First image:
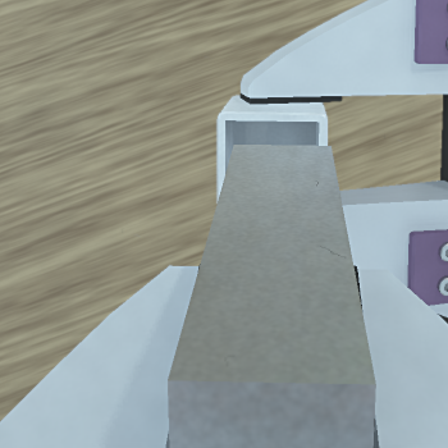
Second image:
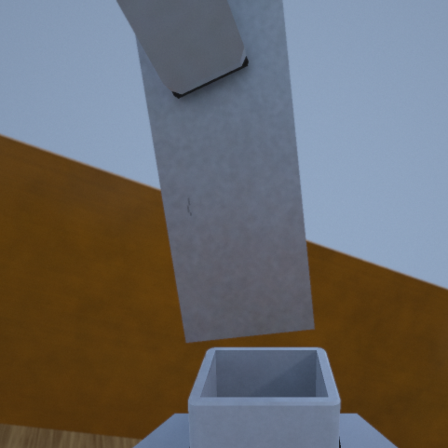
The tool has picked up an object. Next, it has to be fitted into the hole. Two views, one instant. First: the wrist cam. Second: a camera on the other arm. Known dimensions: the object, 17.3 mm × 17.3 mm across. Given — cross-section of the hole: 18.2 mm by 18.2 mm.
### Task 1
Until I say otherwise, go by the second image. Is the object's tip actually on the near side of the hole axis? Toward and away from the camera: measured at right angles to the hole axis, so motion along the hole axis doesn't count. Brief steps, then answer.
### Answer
The second image: tip at (252, 316), hole at (265, 370)
The first image: tip at (282, 190), hole at (271, 167)
Let g be the gap along the axis, d the offset away from the second image's camera, and s the offset to the right in the second image
s ≈ -1.9 mm
In the second image it looks 8.1 mm out along the axis: 0.91 g + 0.4 d + 0.01 s = 8.1
In the first image it looks 2.5 mm across the axis (right is positive): -0.99 d - 0.17 s = 2.5
Solving: g = 9.9 mm, d = -2.2 mm
Answer: Yes

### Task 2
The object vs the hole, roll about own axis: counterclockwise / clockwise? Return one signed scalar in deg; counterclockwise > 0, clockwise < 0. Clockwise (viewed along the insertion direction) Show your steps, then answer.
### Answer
Across its tip, its midline runs from (196, 322) to (309, 310)
Matched to the hole, that would run from (196, 322) to (309, 310)
So it's rolled about 0°
Answer: 0

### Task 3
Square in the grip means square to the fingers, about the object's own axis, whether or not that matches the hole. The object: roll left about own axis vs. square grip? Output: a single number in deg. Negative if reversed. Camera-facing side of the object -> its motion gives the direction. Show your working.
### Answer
Across its tip, its midline runs from (196, 322) to (309, 310)
Square in the fingers, that would run from (196, 322) to (309, 310)
So it's rolled about 0°
Answer: 0

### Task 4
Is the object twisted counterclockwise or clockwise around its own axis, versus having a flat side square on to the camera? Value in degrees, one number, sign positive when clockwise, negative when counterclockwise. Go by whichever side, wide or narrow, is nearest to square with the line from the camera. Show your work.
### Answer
Across its tip, its midline runs from (196, 322) to (309, 310)
Square to the camera, that would run from (195, 323) to (309, 308)
So it's rolled about 5° clockwise
Answer: +5
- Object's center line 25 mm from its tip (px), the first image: (279, 260)
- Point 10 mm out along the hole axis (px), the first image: (269, 180)
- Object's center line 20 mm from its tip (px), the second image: (235, 182)
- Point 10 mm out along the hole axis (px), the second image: (265, 311)
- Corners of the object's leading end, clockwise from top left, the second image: (204, 306), (305, 295), (314, 329), (186, 342)
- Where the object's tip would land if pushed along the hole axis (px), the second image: (253, 376)
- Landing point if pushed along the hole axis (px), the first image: (283, 176)

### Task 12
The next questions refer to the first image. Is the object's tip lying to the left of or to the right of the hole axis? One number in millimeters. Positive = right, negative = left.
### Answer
+2.2
